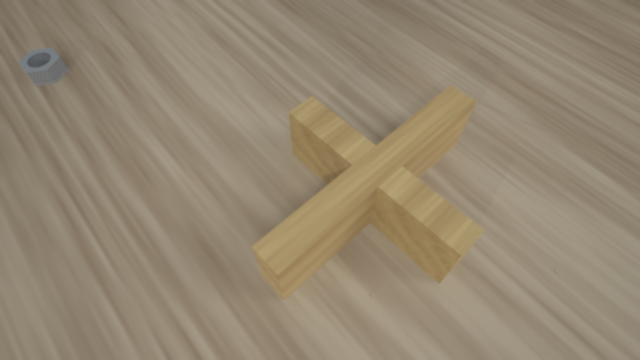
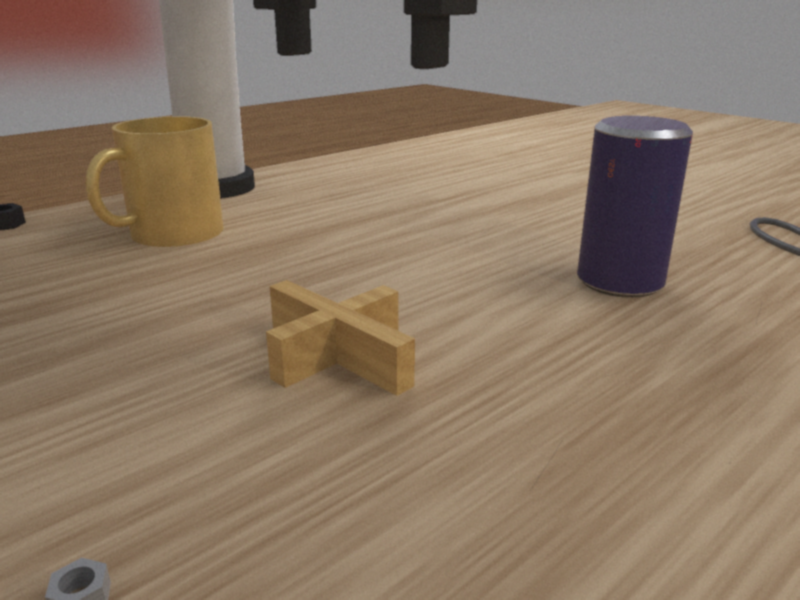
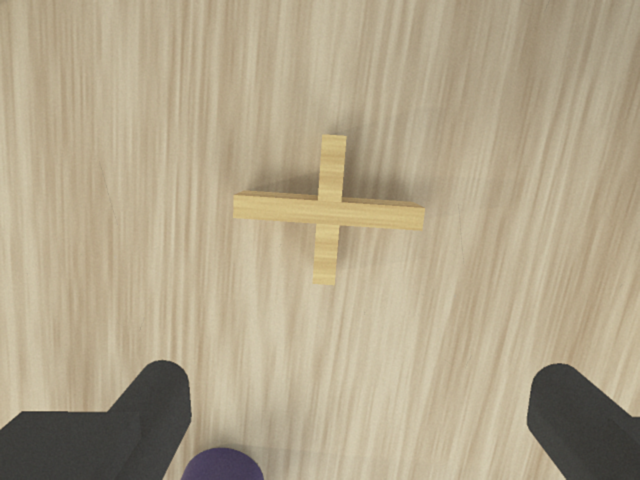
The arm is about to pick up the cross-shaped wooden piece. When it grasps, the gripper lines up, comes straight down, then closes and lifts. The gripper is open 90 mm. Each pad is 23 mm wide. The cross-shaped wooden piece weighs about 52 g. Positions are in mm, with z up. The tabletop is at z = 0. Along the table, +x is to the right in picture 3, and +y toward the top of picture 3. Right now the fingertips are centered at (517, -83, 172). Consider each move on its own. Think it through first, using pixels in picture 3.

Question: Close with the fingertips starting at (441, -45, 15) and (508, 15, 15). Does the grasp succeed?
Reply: Open fingertips: (221, 196) and (323, 98)
Their height above the table: 15 mm
Way in: clear.
The fingers overlap it by 16 mm from their tips.
They only catch its edge, so the first finger pushes it aside.
Answer: No

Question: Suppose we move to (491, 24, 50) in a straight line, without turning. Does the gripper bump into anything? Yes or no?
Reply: Path of the gripper's tip: (358, 396) to (291, 70)
Height above the table: 172 mm to 50 mm
Nothing is in the way.
Answer: No

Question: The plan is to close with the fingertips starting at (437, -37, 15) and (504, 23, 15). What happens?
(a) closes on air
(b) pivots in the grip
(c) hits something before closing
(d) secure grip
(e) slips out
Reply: Open fingertips: (214, 183) and (318, 84)
Their height above the table: 15 mm
Way in: clear.
Between the pads: nothing. They close 3 mm to the side of it.
Answer: a

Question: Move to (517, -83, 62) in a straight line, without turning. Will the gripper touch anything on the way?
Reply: Path of the gripper's tip: (358, 396) to (340, 273)
Height above the table: 172 mm to 62 mm
Nothing is in the way.
Answer: No

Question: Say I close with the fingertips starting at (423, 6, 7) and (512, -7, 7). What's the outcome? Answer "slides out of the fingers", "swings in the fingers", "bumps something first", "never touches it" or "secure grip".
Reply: Open fingertips: (191, 115) and (329, 137)
Their height above the table: 7 mm
Way in: a finger hits the cross-shaped wooden piece at (343, 153).
Answer: bumps something first

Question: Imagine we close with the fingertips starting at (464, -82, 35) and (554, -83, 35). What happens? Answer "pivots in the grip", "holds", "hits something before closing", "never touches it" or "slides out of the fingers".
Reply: Open fingertips: (252, 259) and (397, 260)
Their height above the table: 35 mm
Way in: clear.
Between the pads: nothing. They close 4 mm short of it.
Answer: never touches it
